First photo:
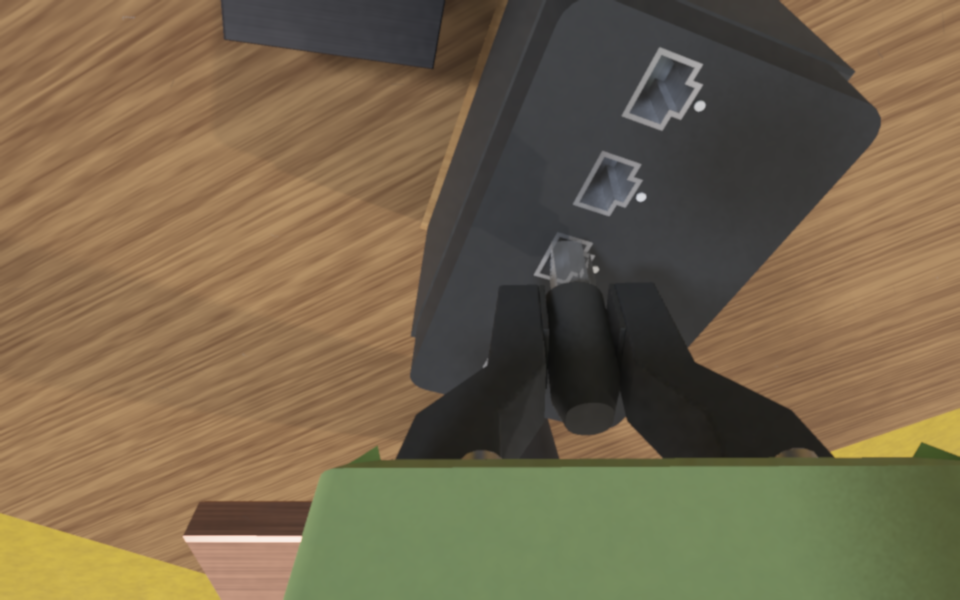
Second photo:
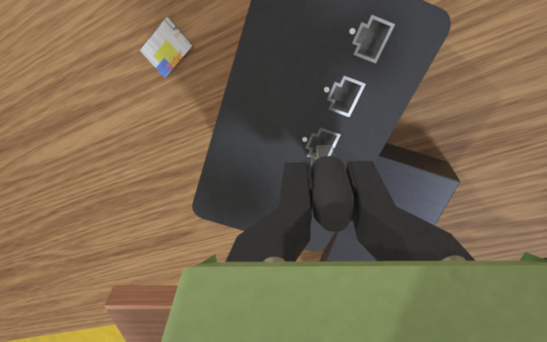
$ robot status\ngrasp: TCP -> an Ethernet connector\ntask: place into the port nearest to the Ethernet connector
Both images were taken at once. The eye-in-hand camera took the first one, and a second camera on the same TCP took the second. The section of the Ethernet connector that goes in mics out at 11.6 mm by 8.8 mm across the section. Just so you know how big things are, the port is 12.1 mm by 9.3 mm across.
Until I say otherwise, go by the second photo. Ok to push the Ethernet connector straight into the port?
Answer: Not yet. Tilt the Ethernet connector's rear end 2.7° away from the camera, pivoting on its tip. Roll it 22.0° clockwise, as seen from its rear end. Shift the Ethernet connector 1 mm right and 3 mm towards the camera. Then guide it straight in.
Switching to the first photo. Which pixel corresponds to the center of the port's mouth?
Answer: (562, 259)
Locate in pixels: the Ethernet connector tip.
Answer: (564, 259)
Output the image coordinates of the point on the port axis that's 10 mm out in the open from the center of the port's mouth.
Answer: (565, 287)
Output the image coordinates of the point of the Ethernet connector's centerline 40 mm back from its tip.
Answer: (587, 404)
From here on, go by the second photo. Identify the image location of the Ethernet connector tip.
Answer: (324, 157)
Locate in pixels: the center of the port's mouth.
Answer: (323, 145)
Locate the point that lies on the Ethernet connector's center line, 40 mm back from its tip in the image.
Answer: (334, 211)
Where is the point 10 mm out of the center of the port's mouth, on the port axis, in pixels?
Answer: (326, 156)
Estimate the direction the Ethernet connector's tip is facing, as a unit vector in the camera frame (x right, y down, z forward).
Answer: [0.06, -0.45, 0.89]
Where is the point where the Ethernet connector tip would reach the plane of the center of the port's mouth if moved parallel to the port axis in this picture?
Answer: (323, 153)
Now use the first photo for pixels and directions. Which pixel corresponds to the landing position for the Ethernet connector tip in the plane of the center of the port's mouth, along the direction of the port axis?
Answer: (563, 247)
